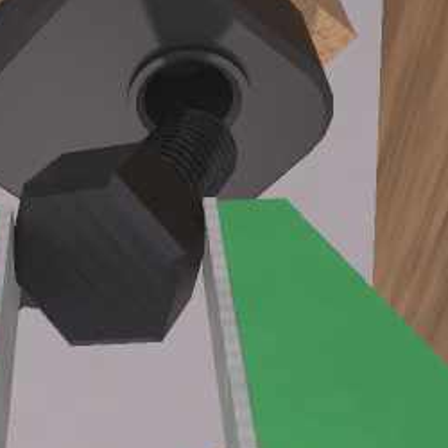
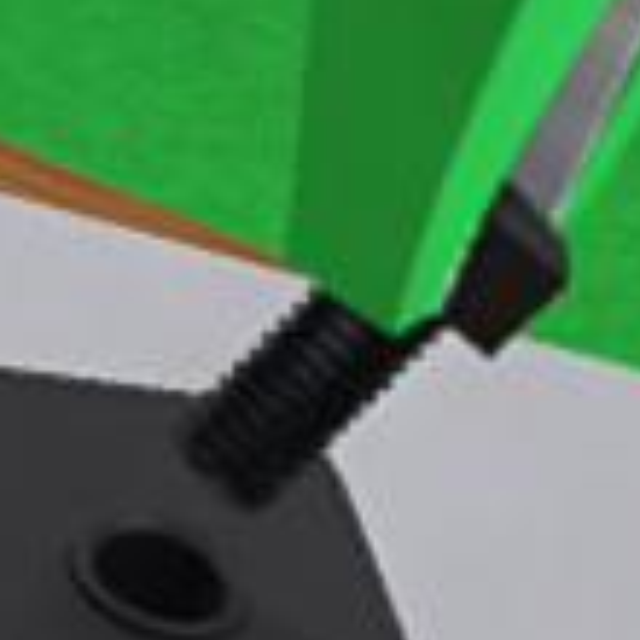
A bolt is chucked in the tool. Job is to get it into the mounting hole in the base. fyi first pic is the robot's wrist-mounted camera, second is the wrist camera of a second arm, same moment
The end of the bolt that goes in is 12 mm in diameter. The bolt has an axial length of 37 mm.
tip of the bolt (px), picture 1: x=196, y=148
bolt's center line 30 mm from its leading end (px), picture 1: x=112, y=239
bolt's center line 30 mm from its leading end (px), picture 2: x=448, y=241

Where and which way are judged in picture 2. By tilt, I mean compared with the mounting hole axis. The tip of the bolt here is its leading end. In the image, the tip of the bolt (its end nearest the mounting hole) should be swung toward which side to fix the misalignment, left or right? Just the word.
right

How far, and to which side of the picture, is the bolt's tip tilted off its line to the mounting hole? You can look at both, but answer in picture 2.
22.5° to the left
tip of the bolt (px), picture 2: x=215, y=469

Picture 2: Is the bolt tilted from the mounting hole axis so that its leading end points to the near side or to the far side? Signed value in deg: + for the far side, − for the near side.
-16.5

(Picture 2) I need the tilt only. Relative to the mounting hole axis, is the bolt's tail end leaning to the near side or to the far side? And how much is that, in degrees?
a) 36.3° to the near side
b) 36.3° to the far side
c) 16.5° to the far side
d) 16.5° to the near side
c
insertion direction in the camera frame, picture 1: [0.01, -0.50, 0.87]

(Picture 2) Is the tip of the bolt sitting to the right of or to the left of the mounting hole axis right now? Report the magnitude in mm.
right, 1 mm

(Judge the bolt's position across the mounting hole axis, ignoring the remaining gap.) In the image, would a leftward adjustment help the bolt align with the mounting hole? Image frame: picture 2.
Yes
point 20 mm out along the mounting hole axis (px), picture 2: x=230, y=403
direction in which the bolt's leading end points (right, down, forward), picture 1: [0.40, -0.23, 0.89]
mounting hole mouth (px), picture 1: x=189, y=103
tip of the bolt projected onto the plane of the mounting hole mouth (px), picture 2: x=173, y=573
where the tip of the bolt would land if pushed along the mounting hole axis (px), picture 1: x=188, y=96
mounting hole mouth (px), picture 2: x=164, y=567
